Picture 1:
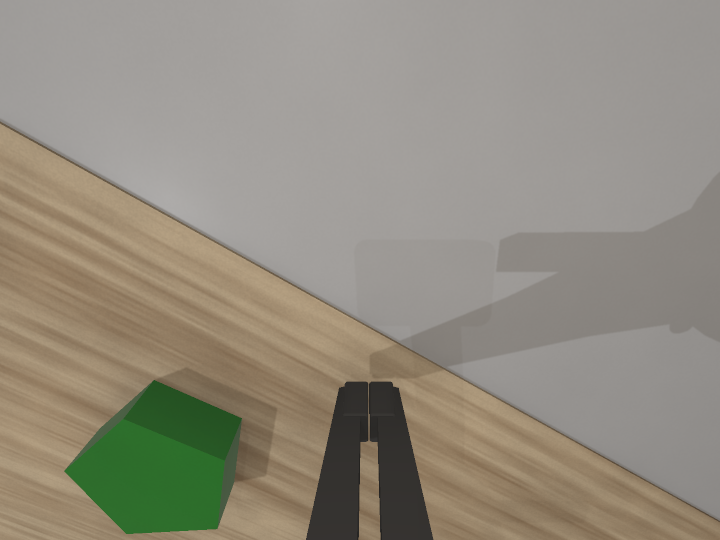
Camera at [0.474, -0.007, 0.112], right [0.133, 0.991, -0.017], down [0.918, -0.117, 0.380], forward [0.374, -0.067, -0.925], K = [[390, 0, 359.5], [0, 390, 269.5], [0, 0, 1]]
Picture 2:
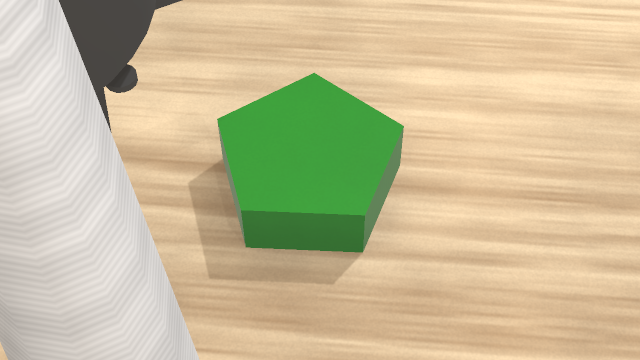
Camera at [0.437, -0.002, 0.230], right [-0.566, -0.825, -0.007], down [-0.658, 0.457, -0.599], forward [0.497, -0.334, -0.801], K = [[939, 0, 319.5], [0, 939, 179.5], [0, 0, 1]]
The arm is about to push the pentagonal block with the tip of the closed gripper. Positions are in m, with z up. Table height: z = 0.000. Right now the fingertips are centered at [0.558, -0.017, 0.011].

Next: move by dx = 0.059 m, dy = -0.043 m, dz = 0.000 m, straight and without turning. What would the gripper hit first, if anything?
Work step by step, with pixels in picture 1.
Path of the gripper's tip: [368, 394] to [276, 526]
Height above the table: 0.011 m to 0.011 m
Nothing is in the way.
Answer: Nothing
